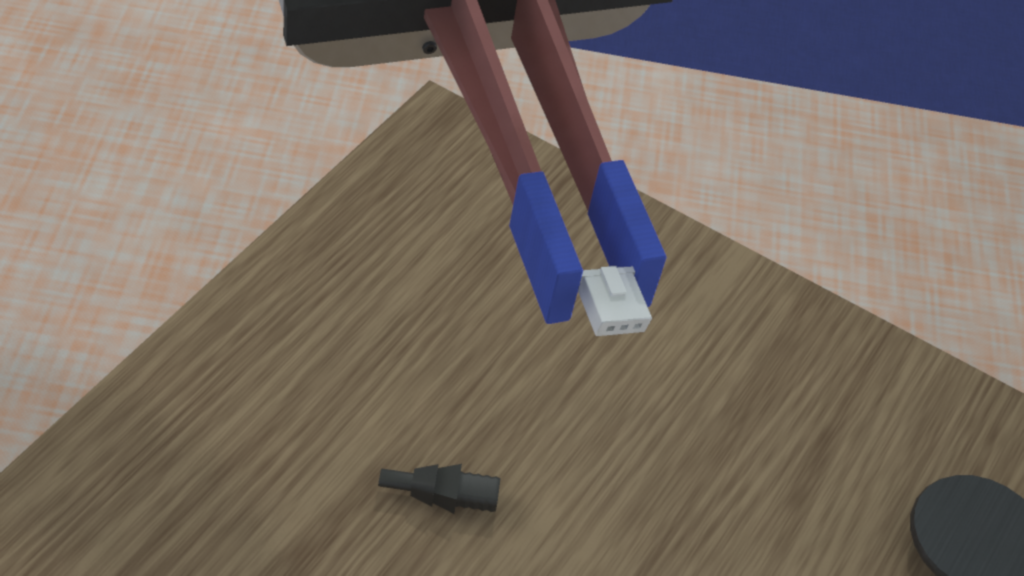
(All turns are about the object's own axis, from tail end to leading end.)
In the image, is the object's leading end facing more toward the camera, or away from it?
toward

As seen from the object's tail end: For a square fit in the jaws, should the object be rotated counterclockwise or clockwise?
clockwise

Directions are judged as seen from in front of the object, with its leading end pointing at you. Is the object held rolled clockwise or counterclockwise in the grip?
clockwise
